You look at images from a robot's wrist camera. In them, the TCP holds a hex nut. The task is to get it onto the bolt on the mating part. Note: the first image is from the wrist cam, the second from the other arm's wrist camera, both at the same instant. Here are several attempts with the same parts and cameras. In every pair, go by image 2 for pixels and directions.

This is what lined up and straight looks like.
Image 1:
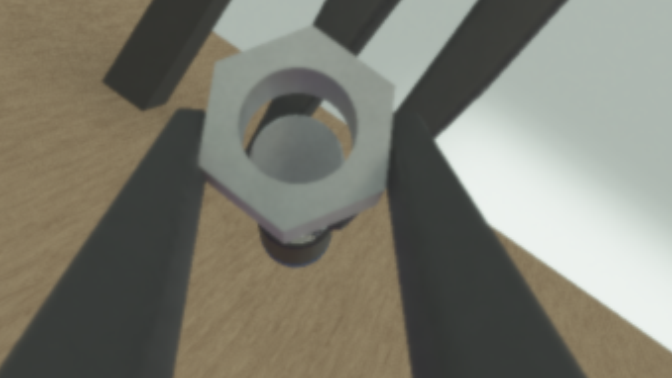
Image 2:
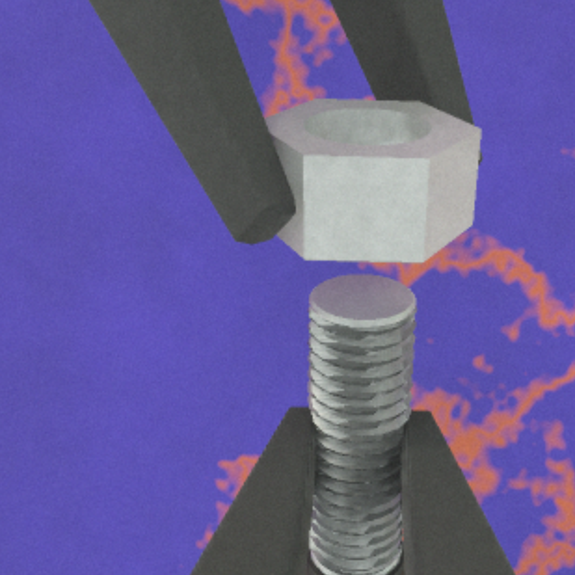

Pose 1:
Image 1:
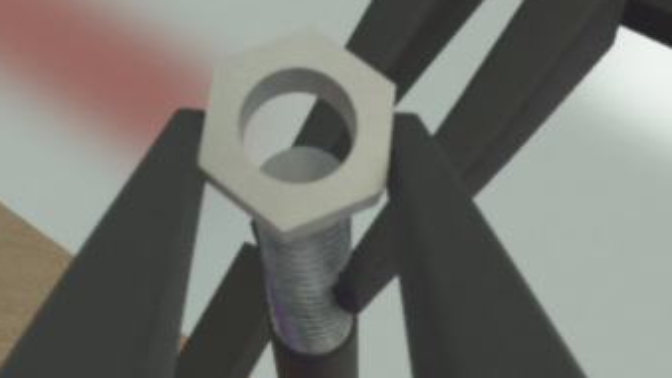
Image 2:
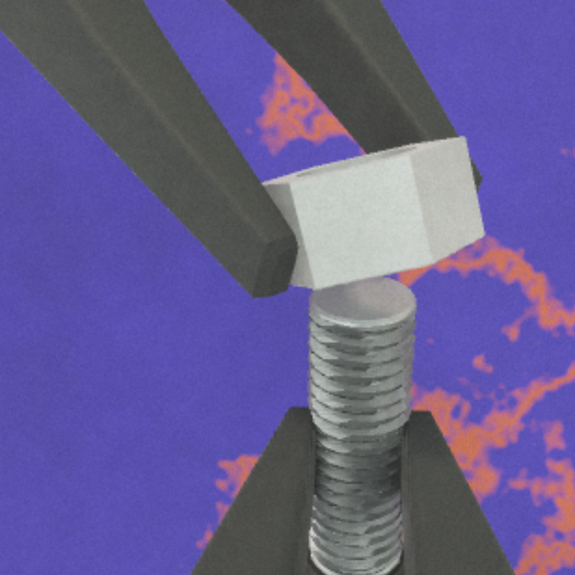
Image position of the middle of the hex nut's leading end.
(378, 259)
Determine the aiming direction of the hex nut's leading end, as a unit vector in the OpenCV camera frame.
[0.23, 0.95, 0.23]
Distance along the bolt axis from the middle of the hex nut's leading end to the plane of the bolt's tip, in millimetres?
8.6 mm

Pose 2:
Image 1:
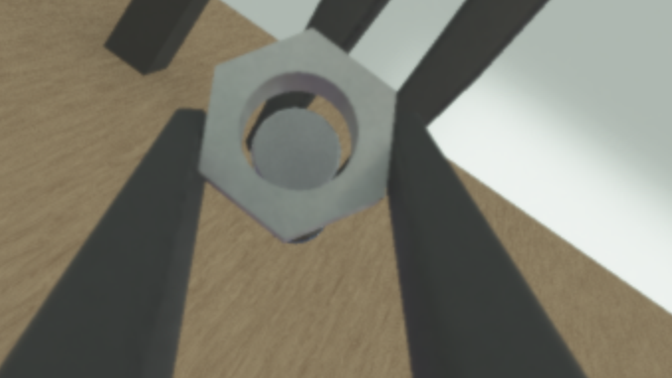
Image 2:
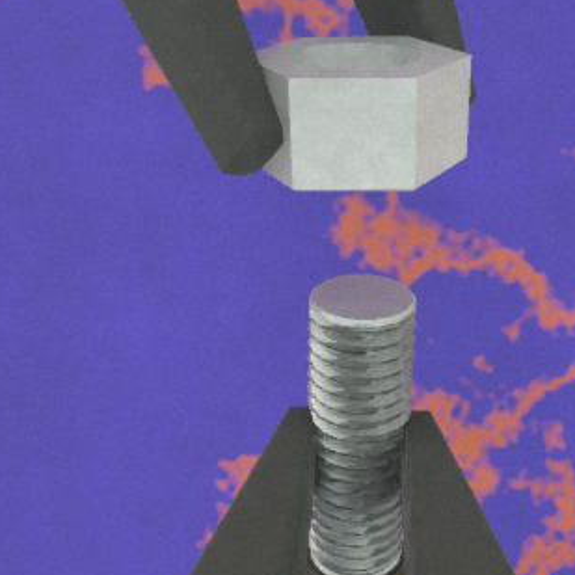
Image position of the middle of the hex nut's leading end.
(356, 159)
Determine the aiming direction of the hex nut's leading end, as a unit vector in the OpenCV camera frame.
[0.01, 0.88, 0.47]
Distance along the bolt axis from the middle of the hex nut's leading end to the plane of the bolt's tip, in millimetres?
24.6 mm

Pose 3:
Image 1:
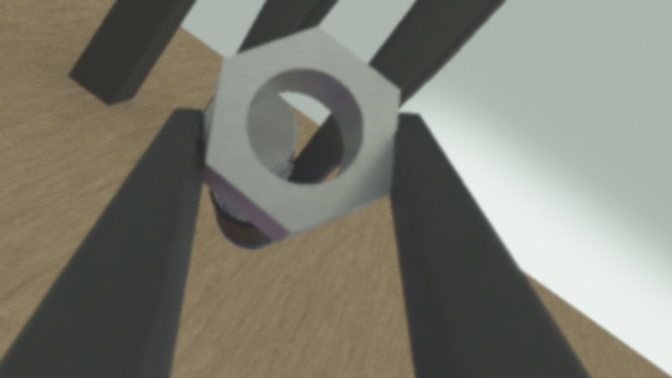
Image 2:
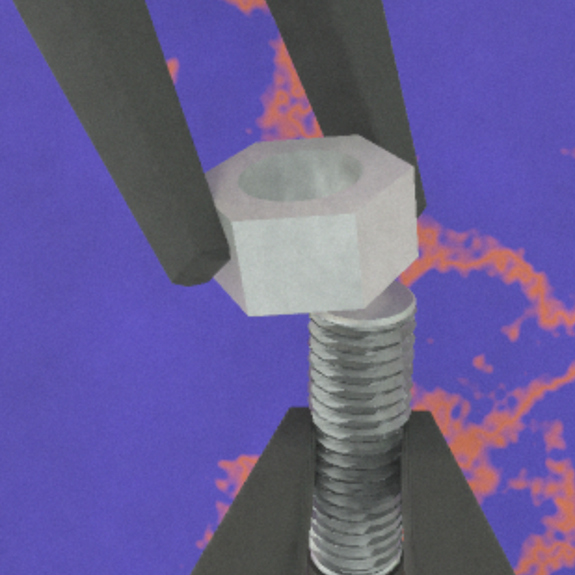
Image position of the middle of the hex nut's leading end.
(312, 265)
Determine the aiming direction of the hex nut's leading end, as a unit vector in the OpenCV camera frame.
[0.08, 0.84, 0.54]
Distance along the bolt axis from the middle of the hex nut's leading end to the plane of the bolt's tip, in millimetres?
6.4 mm

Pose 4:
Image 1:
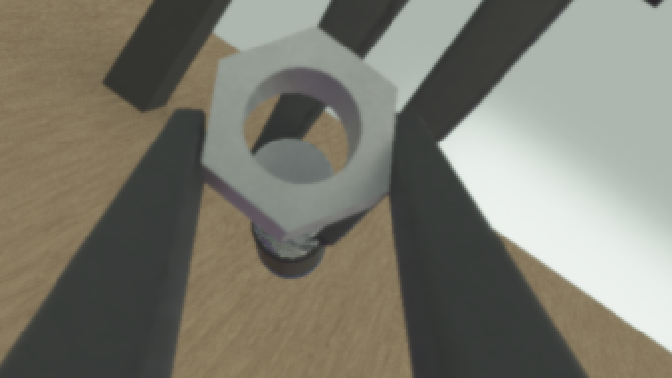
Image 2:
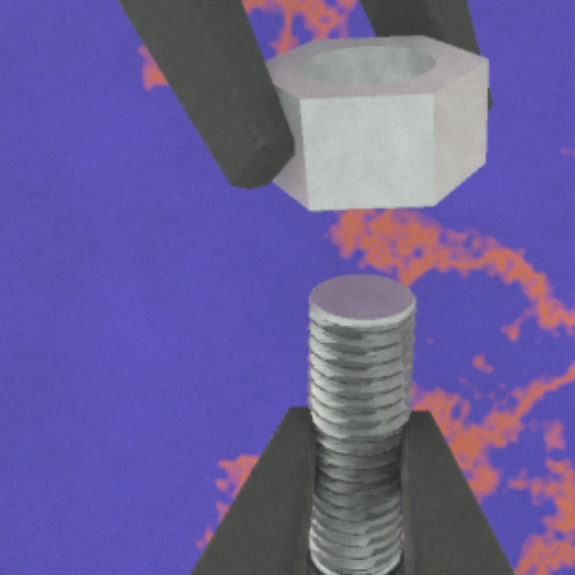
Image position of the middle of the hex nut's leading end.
(372, 168)
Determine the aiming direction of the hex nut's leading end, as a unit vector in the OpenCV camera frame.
[0.04, 0.85, 0.53]
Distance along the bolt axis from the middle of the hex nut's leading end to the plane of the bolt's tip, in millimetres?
24.6 mm
